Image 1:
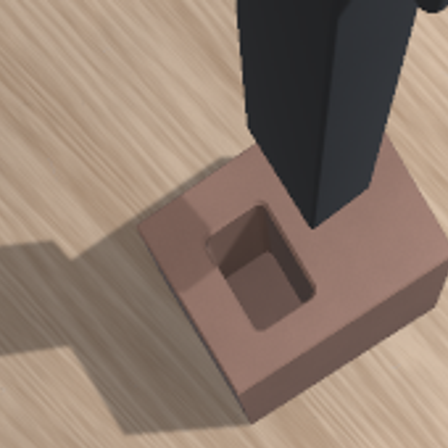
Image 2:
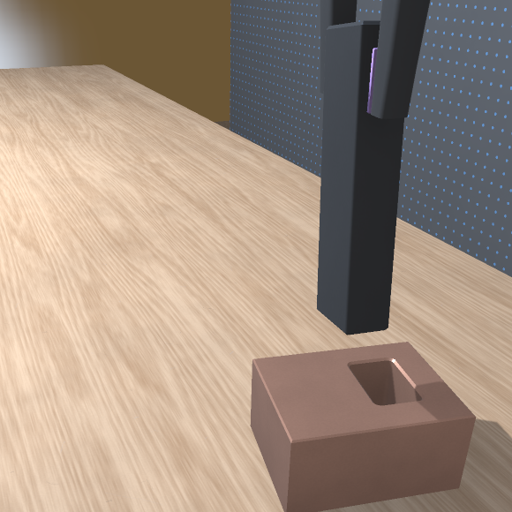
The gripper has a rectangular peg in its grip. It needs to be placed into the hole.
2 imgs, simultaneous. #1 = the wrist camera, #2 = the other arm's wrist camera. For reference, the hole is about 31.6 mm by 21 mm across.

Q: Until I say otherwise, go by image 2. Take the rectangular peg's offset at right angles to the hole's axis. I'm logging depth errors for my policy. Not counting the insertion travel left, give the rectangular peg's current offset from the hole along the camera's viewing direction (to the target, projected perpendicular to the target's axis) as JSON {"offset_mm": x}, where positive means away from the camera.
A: {"offset_mm": -9}

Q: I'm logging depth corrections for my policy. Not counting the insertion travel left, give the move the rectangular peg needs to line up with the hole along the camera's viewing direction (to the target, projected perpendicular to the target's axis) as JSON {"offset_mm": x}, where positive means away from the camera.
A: {"offset_mm": 9}

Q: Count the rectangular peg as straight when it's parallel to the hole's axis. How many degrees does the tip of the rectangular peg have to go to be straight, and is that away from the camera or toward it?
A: 7°, away from the camera

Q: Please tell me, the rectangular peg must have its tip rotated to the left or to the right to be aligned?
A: To the left.

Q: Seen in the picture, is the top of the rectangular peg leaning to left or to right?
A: left

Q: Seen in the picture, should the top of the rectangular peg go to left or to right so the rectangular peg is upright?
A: right

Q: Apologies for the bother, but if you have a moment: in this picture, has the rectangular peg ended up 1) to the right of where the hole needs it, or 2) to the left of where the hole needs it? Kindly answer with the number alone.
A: 2

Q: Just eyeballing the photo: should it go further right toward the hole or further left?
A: It should go further right.

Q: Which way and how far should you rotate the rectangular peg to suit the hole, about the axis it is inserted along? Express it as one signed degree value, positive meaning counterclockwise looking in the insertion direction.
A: -3°

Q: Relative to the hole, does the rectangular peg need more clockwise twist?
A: Yes.
